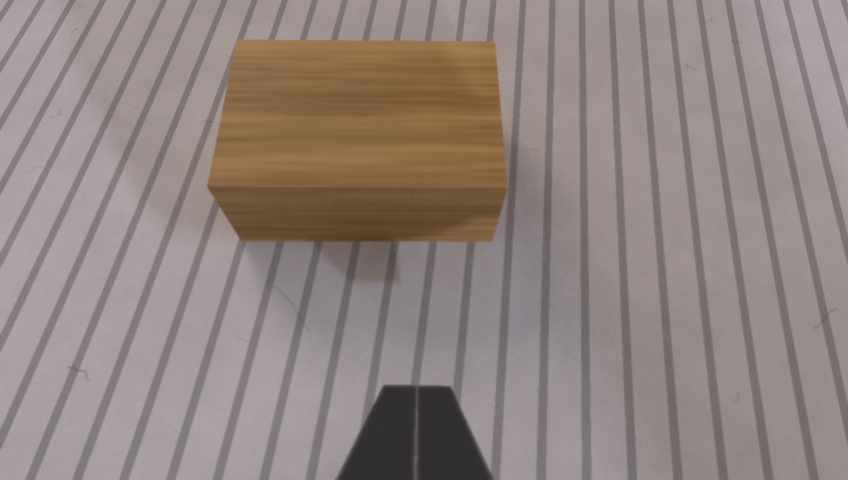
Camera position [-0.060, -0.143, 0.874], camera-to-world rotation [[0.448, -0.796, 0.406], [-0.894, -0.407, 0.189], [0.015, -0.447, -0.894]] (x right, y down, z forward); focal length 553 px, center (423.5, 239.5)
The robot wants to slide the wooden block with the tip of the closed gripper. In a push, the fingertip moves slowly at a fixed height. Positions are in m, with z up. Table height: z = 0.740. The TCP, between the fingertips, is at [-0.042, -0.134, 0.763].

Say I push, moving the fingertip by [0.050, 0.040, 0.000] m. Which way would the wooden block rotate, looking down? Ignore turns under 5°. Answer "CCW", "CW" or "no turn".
no turn

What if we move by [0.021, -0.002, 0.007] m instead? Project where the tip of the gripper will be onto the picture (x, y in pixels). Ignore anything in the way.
[472, 302]

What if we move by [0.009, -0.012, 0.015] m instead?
[501, 369]

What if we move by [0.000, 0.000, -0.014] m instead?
[416, 414]

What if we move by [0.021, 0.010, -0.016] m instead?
[420, 316]

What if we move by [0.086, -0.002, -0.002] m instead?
[573, 106]
